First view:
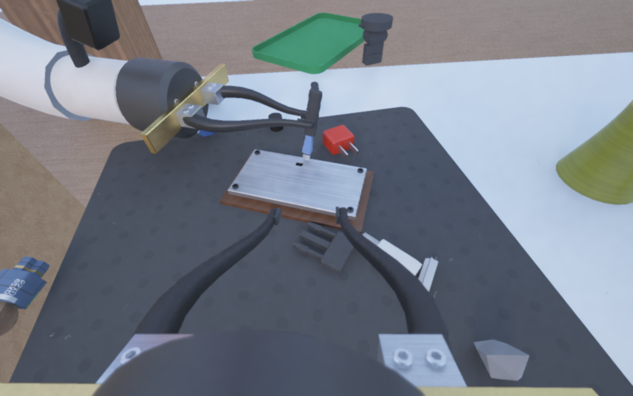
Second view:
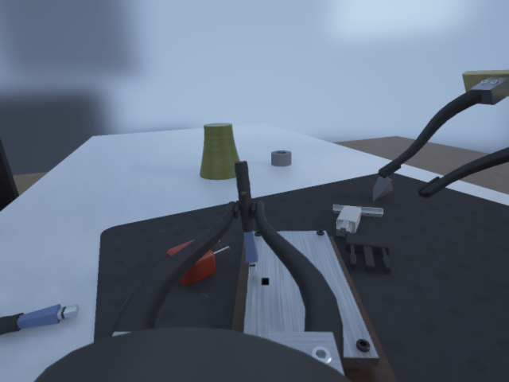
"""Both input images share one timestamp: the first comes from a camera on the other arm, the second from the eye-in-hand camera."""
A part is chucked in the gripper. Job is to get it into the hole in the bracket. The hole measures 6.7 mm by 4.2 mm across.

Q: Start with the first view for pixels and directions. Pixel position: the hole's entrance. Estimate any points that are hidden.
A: [299, 164]

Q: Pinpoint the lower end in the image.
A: [306, 158]

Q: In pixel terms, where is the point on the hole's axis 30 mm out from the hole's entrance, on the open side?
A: [297, 140]

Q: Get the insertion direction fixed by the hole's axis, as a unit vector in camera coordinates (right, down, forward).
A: [0.02, 0.66, 0.75]

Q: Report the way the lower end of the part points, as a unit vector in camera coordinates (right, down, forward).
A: [-0.14, 0.68, 0.72]

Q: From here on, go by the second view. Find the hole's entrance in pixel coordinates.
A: [265, 281]

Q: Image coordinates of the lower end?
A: [253, 273]

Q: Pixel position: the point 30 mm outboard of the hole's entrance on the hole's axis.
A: [264, 238]

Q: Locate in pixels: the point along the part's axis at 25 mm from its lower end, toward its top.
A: [249, 236]

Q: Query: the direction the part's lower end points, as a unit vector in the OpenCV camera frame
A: [0.11, 0.97, 0.20]

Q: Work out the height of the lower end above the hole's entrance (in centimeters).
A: 0.2

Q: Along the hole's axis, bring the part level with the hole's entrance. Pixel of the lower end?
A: [254, 276]

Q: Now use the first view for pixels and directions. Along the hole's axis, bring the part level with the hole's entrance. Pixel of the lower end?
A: [306, 160]

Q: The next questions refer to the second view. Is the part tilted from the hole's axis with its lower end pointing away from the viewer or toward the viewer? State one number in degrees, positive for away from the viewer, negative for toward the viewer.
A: -8

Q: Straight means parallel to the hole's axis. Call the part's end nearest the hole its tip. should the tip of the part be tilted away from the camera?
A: yes

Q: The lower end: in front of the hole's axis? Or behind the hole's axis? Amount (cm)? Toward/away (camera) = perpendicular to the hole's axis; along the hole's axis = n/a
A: 0.5 cm behind

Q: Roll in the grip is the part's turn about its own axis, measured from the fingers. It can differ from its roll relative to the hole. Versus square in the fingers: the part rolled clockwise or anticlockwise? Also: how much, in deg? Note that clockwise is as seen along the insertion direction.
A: Unclear from this view: somewhere between 9° clockwise and 27° anticlockwise. I'd look again from closer, or from another side.

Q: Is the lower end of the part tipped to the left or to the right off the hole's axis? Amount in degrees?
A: 4° right

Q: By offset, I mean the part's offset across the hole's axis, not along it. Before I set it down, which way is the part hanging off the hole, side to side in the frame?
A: Left

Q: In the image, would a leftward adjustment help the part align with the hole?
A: No

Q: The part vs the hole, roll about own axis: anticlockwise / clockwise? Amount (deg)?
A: Hard to tell from this view: somewhere between 7° clockwise and 29° anticlockwise. A closer look or another angle would help.

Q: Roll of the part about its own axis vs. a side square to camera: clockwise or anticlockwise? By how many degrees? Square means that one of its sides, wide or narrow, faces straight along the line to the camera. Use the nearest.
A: Can't tell exactly from this view: probably between 26° clockwise and 10° anticlockwise. I'd look again from closer, or from another side.
